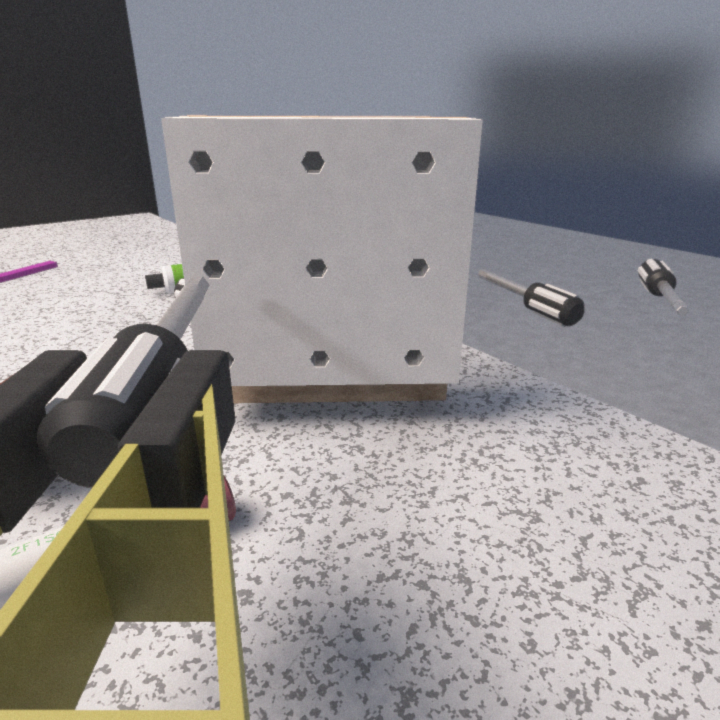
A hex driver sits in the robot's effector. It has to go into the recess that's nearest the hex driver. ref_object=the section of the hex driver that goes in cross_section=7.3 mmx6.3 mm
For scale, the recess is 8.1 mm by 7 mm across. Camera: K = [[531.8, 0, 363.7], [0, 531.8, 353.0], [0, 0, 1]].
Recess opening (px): (213, 269)
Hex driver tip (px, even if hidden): (198, 284)
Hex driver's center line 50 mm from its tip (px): (159, 345)
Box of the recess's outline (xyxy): [203, 259, 223, 278]
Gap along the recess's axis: 22 mm
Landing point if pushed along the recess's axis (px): (213, 266)
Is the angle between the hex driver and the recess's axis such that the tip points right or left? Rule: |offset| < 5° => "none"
none
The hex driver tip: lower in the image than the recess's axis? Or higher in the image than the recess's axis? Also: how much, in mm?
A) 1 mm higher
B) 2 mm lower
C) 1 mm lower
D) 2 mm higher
A
